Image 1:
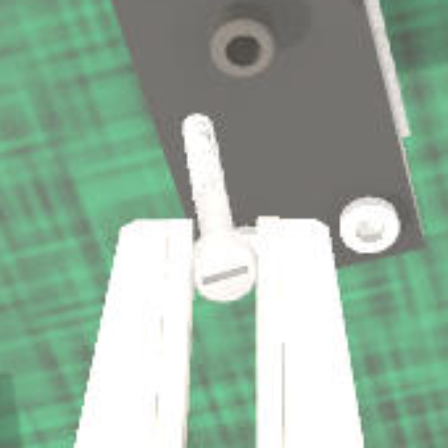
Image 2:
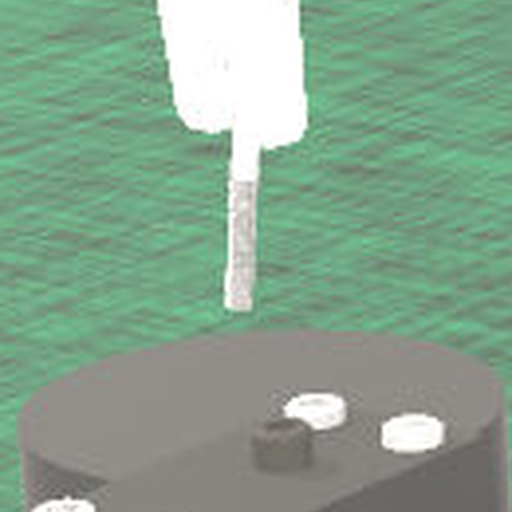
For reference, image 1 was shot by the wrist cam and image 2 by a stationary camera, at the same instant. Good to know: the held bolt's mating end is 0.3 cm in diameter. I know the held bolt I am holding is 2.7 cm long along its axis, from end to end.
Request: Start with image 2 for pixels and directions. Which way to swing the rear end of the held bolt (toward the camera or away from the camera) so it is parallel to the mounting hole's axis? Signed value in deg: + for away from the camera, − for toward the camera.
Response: 1
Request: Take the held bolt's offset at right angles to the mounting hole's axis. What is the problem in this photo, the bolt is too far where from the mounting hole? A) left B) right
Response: A
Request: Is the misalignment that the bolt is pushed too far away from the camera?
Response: Yes
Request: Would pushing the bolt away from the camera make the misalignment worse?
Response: Yes
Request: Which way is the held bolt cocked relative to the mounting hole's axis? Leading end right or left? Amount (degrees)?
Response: Left, 6°
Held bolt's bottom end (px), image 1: (197, 126)
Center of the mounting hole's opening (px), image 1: (243, 50)
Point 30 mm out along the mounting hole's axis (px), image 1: (255, 217)
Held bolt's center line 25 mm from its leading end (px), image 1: (223, 262)
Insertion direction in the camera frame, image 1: [-0.02, -0.58, 0.82]
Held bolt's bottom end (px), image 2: (239, 306)
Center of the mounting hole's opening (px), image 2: (280, 425)
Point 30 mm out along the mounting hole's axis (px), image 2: (262, 157)
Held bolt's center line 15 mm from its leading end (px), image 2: (244, 172)
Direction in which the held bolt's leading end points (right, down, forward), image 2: [-0.04, 0.90, 0.43]
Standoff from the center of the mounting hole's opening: 12.7 mm
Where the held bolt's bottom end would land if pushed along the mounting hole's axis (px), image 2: (246, 417)
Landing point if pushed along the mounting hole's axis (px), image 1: (196, 62)
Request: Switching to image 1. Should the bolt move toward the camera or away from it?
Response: toward
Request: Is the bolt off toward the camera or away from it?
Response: away
